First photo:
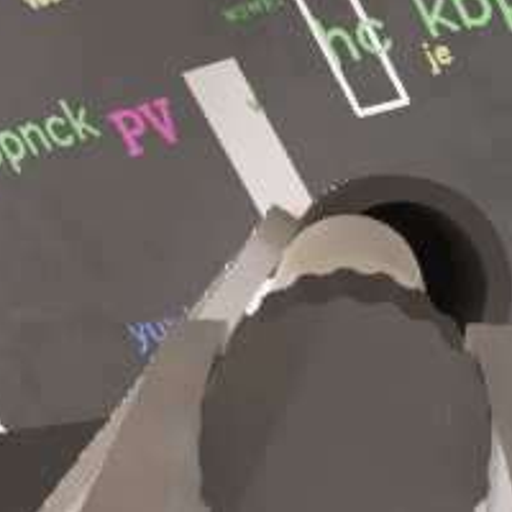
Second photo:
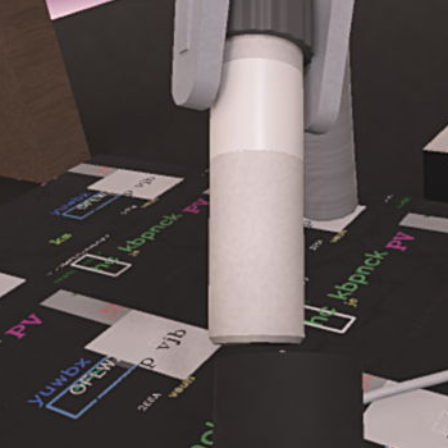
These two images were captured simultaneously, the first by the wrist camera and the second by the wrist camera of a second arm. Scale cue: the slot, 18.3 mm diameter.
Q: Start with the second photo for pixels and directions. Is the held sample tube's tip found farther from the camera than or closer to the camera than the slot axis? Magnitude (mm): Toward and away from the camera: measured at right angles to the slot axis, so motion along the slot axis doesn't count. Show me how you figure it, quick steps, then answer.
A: Tip at (256, 344), slot at (288, 362)
Gap along the axis ≈ 2.5 mm
Pushed straight in, it lands at (256, 360)
Its miss has a component of 2.2 px closer to the camera
Scale that way ≈ 0.85 px/mm
Offset = 2.2 / 0.85 = 2.6 mm
Answer: closer, 2.6 mm
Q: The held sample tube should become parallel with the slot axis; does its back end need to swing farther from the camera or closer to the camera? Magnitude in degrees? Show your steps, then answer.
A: Tip at (256, 344)
50 mm back along its center line: (257, 41)
If it were straight, that would be at (261, 58)
The difference has a component of 18.5 px closer to the camera
At about 3.29 px/mm, that's 18.5 / 3.29 = 5.6 mm
Its back end leans asin(5.6 / 50) = 6° that way, so its tip points farther from the camera
Answer: farther, 6°
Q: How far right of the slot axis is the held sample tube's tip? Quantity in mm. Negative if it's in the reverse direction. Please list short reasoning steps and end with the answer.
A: Tip at (256, 344), slot at (288, 362)
Gap along the axis ≈ 2.5 mm
Pushed straight in, it lands at (256, 360)
Its miss has a component of 32.6 px left
Scale that way ≈ 6.33 px/mm
Offset = 32.6 / 6.33 = 5.2 mm
Answer: -5.2
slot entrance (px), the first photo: (401, 288)
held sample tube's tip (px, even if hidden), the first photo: (348, 286)
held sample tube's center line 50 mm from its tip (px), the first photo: (345, 410)
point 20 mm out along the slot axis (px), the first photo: (423, 306)
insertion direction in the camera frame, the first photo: [-0.09, 0.09, 0.99]
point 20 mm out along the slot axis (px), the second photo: (289, 242)
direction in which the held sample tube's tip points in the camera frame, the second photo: [0.01, 0.99, -0.12]
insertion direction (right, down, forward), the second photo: [0.00, 0.97, -0.23]
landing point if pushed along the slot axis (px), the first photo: (347, 284)
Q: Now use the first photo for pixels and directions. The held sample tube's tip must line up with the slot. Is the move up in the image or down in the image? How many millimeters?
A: down, 0.5 mm
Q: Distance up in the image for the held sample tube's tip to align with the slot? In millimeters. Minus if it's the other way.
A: -0.5
